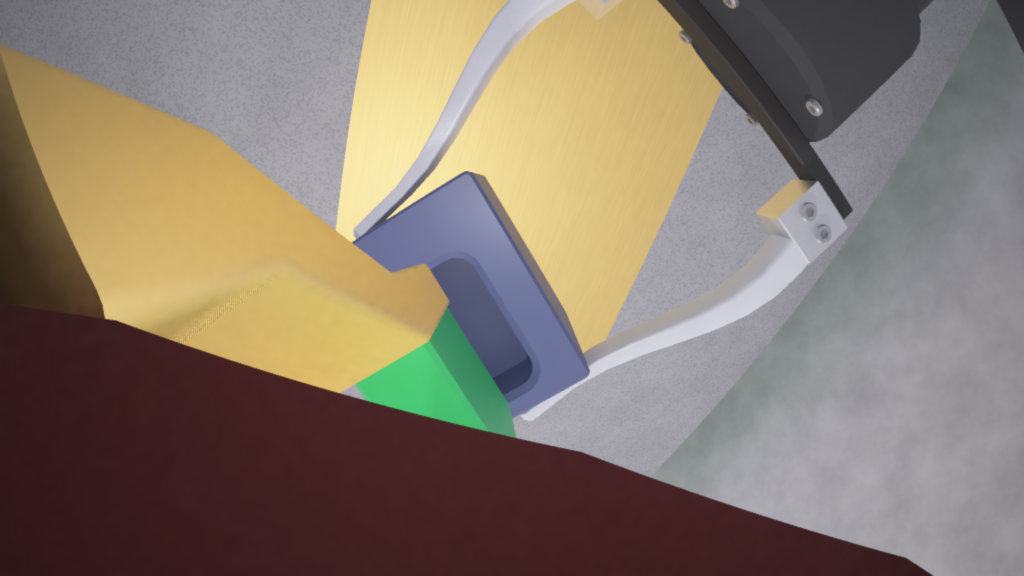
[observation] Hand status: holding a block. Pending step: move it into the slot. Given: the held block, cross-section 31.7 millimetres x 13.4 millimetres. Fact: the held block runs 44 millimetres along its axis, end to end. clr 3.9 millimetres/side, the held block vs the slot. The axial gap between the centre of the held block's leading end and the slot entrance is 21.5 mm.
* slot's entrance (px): [468, 335]
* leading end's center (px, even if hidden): [451, 367]
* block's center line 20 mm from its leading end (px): [448, 394]
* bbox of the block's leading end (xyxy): [394, 298, 506, 431]
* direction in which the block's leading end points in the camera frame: [-0.07, -0.12, 0.99]
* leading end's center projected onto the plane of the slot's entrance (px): [459, 341]

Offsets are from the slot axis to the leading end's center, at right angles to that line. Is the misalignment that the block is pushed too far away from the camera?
Yes

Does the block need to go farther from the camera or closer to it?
Closer to the camera, by 2 mm.

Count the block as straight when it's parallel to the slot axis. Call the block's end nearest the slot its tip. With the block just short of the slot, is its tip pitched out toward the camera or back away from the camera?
Back away from the camera

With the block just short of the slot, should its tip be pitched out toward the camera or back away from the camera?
Out toward the camera

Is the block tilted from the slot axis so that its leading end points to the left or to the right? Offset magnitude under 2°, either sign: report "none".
left

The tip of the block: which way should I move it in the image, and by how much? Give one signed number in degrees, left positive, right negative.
-3°

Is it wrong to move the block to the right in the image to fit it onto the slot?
No

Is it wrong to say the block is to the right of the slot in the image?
Yes
